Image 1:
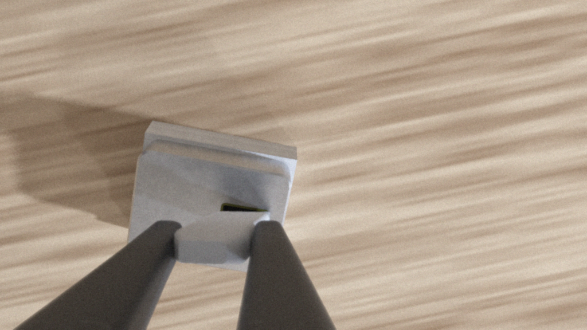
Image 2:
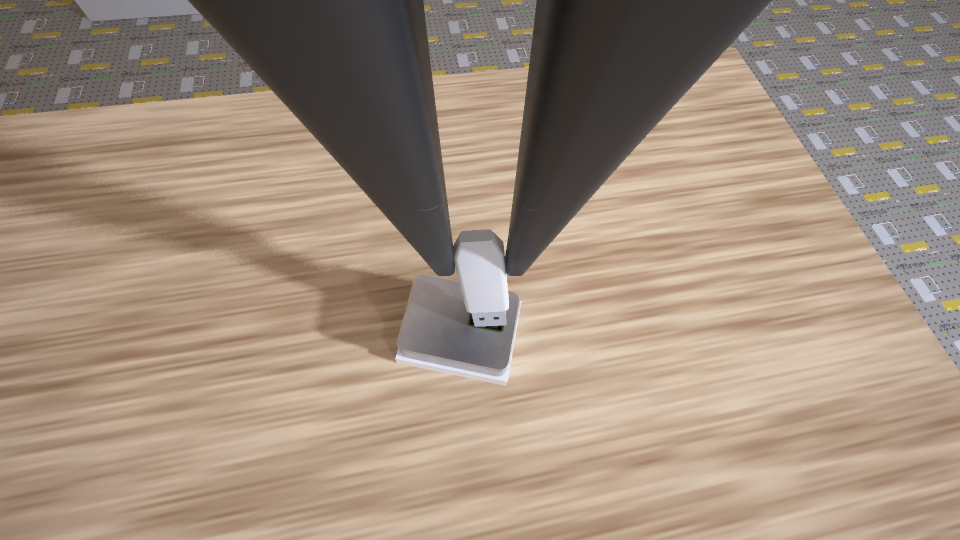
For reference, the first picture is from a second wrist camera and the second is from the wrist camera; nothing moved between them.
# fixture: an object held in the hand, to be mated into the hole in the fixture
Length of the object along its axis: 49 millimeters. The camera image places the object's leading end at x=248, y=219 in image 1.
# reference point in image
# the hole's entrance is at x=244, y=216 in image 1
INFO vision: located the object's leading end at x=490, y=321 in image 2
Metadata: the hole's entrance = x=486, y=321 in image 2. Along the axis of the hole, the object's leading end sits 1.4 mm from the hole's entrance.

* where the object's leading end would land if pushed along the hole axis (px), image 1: x=249, y=217
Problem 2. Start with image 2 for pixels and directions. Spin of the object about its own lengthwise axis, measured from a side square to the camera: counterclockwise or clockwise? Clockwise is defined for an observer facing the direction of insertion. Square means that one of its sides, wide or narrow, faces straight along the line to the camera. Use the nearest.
clockwise
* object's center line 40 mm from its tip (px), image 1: x=213, y=244
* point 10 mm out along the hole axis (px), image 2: x=487, y=314
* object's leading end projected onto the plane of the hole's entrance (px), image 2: x=490, y=322
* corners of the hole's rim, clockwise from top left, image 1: x=223, y=204, x=267, y=212, x=264, y=228, x=220, y=221
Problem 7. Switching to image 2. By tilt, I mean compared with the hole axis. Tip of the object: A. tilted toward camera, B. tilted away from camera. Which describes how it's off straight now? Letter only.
A
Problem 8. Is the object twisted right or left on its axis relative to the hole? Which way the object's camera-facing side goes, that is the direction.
right
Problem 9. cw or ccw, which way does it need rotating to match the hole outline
cw
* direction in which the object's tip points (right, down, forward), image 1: [0.10, -0.03, 0.99]
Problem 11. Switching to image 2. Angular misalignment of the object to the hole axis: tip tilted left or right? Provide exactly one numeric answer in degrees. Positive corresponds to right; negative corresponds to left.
11
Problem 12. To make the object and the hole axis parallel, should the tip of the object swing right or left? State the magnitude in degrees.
left, 11 deg
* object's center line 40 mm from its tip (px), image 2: x=479, y=255
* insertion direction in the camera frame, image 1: [-0.04, -0.28, 0.96]
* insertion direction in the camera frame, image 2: [-0.04, 0.38, 0.92]
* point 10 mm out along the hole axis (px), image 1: x=242, y=230
